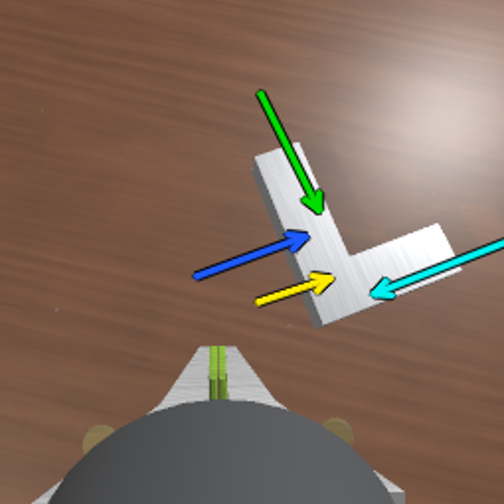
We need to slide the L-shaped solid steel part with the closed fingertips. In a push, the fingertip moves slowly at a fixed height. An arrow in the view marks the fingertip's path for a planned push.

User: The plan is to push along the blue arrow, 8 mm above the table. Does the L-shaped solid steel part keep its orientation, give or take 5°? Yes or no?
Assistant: No

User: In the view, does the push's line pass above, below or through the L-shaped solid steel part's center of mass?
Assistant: Above it
